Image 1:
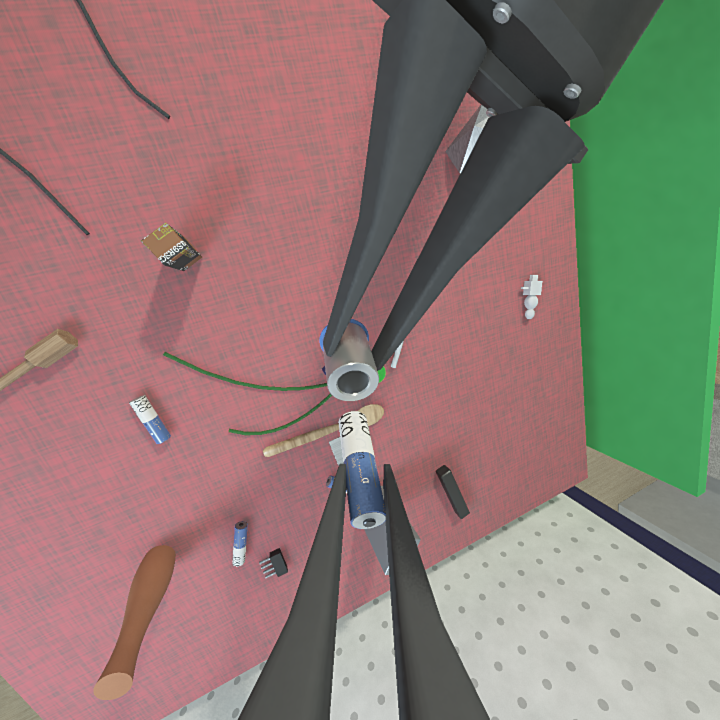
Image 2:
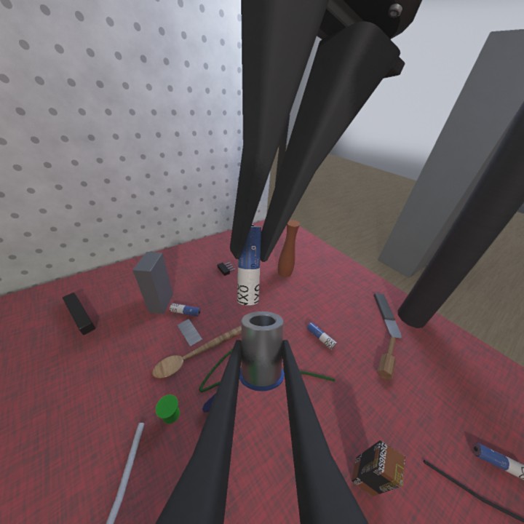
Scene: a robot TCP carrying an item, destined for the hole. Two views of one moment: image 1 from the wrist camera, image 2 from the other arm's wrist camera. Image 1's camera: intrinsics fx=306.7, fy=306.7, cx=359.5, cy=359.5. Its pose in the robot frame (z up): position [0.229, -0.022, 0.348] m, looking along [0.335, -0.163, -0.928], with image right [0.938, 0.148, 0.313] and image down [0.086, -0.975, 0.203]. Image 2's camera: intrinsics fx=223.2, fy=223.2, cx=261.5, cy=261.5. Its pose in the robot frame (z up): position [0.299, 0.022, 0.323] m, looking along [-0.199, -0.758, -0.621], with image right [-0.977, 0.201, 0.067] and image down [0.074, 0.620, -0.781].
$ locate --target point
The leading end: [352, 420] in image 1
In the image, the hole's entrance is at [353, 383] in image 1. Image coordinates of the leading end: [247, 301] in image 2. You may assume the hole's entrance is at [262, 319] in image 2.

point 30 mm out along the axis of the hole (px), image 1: [364, 435]
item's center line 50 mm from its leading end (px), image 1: [369, 521]
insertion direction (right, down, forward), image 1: [-0.16, -0.63, 0.76]
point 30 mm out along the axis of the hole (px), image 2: [263, 269]
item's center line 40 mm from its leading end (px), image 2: [249, 242]
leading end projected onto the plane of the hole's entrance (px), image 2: [247, 305]
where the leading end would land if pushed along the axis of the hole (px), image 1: [351, 415]

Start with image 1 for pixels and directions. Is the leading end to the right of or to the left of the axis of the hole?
left

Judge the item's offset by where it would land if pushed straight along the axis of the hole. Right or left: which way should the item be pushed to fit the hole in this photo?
It should be pushed to the right.

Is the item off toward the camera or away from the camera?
away from the camera

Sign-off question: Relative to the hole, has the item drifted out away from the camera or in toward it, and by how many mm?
Out away from the camera, 22.5 mm
